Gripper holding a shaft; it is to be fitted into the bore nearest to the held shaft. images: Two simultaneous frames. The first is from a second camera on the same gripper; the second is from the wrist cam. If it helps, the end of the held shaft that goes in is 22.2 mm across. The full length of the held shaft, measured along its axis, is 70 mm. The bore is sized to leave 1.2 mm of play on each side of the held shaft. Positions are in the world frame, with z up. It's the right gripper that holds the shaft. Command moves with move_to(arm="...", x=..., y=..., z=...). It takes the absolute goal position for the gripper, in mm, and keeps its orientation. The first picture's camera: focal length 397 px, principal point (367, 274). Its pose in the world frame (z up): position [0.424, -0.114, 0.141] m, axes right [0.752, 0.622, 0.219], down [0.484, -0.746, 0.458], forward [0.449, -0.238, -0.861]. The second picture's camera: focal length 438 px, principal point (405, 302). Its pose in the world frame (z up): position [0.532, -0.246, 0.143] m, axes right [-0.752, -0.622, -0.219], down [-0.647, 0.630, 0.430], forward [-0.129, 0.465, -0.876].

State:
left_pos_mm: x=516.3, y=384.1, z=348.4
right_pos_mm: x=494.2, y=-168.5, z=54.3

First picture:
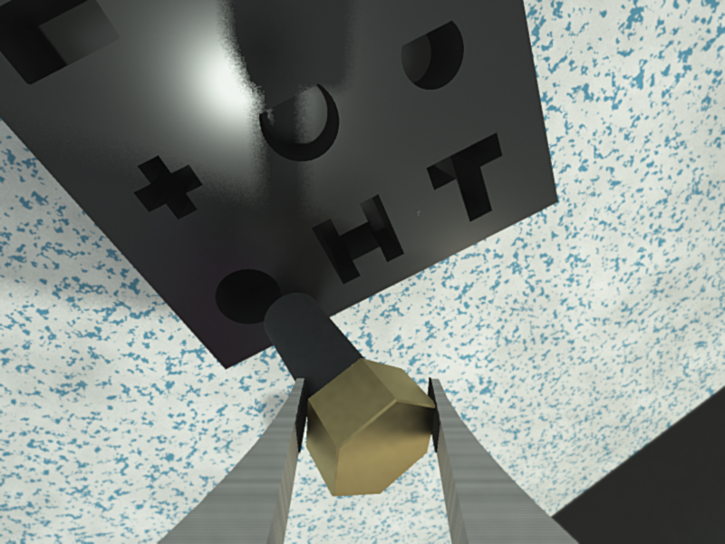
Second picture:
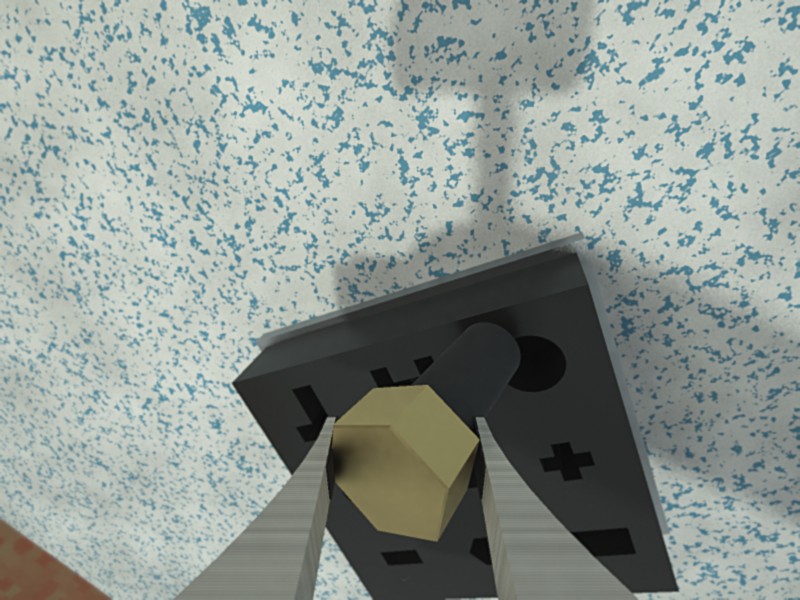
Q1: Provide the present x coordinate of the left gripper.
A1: 516.3 mm
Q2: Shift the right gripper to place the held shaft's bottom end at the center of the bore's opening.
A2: move_to(arm="right", x=478.1, y=-172.0, z=49.8)
